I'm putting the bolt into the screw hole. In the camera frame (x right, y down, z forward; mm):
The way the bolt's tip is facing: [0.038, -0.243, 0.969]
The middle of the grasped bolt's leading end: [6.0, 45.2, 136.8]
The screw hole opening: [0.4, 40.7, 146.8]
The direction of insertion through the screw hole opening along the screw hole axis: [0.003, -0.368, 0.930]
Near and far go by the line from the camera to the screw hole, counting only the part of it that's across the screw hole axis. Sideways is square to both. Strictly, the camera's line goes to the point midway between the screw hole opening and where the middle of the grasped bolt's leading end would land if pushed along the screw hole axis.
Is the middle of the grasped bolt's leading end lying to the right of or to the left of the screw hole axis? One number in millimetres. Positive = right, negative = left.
6

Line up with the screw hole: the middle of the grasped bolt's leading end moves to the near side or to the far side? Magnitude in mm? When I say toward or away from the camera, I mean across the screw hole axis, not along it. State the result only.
1 mm to the near side

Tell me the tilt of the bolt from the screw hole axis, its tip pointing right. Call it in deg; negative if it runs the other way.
2

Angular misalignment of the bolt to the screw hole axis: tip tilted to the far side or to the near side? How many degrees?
8° to the far side
